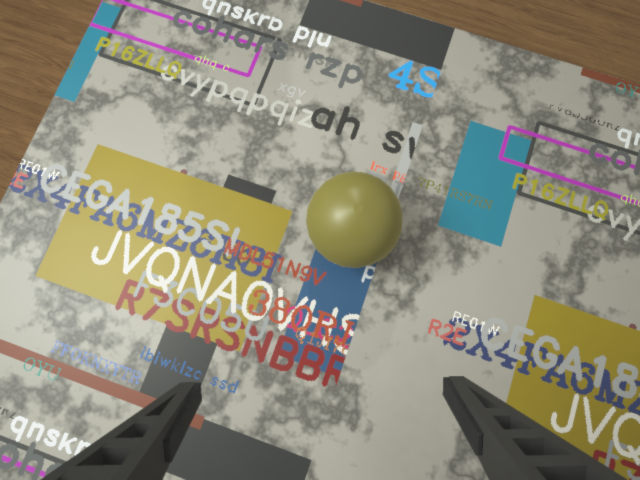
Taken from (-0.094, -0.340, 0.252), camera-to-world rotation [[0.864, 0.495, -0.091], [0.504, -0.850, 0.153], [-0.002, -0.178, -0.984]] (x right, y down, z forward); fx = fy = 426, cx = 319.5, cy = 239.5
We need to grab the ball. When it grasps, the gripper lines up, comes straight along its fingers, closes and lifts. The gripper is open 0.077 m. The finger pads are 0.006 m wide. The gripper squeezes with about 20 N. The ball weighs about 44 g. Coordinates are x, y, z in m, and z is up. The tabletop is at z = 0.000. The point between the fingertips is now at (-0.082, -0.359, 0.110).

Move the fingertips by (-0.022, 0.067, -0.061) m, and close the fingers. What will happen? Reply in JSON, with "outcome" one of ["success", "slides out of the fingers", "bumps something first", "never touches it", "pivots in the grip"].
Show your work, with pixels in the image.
Open fingertips: (272, 223) and (430, 219)
Their height above the table: 0.049 m
Way in: clear.
The fingers overlap it by 0.002 m from their tips.
They meet a corner or a slope.
That's too steep for friction to hold.
Answer: {"outcome": "slides out of the fingers"}

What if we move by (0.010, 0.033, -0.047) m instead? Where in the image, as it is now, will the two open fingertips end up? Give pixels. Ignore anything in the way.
(291, 316) and (467, 312)

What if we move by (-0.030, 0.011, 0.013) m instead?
(125, 312) and (381, 307)

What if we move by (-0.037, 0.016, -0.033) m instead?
(170, 293) and (358, 289)

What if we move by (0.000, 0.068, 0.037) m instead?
(305, 178) and (604, 171)
